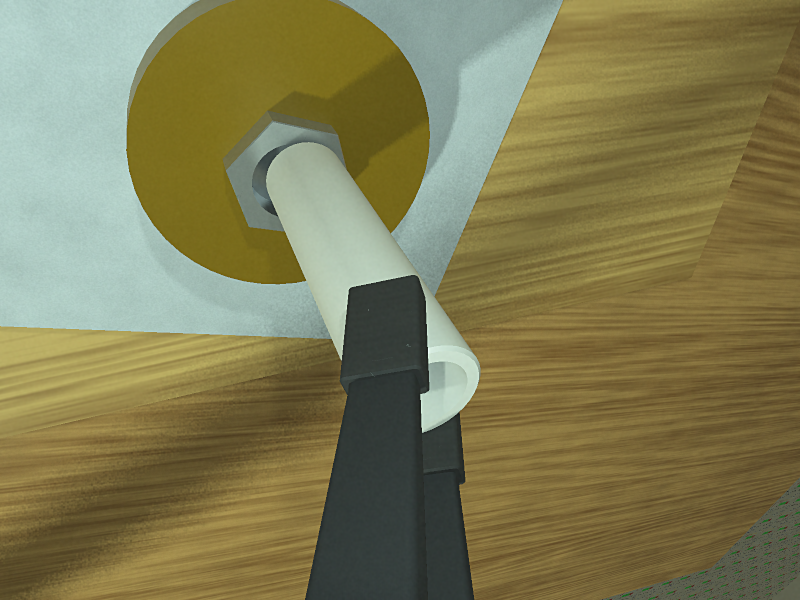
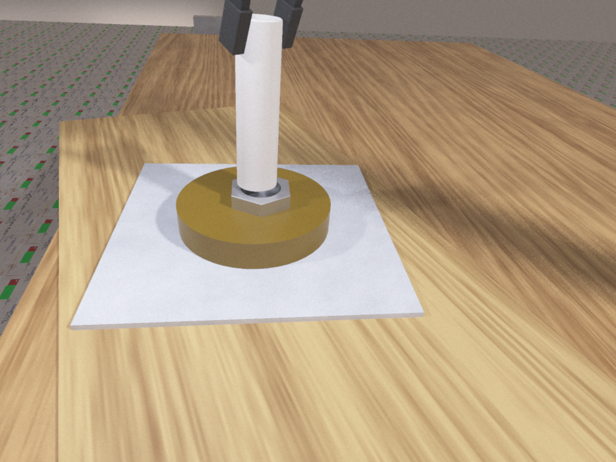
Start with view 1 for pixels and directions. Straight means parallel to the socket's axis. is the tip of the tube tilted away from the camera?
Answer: no
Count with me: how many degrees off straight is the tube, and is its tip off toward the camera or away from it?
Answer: 2 degrees, toward the camera.
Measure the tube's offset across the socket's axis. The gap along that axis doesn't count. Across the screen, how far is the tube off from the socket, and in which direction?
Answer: 4.9 mm to the right
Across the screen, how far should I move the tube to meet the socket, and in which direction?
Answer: 4.9 mm to the left
